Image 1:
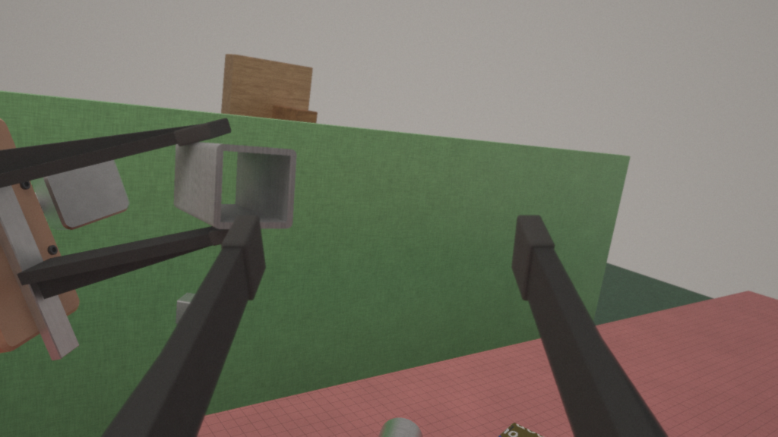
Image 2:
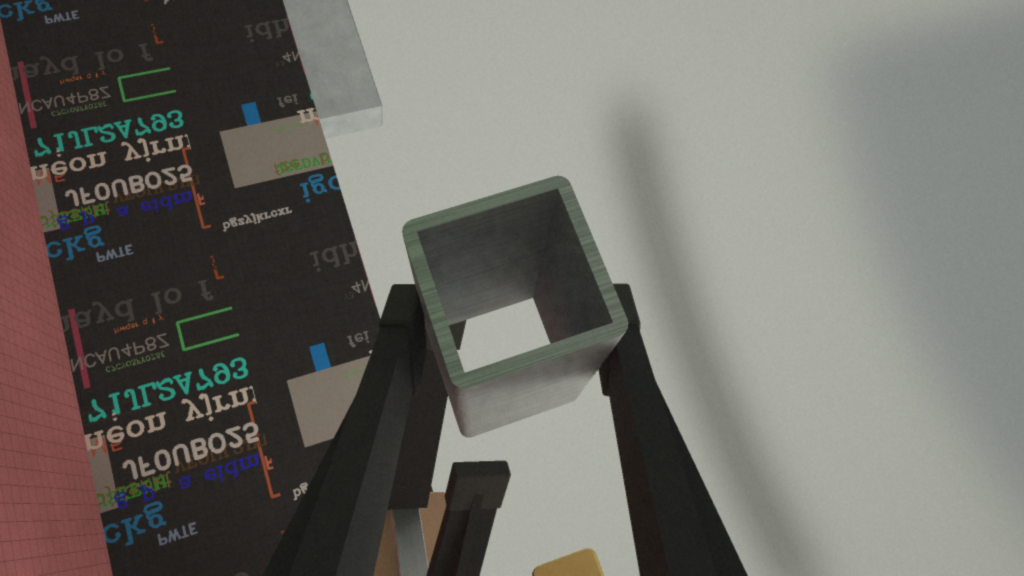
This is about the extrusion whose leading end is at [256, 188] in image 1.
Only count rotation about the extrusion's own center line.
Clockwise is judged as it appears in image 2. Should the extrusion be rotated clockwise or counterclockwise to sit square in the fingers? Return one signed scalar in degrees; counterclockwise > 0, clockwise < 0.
-19.7

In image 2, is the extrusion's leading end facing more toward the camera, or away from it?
Away

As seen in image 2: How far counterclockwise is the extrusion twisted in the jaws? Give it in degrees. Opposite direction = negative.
19.7
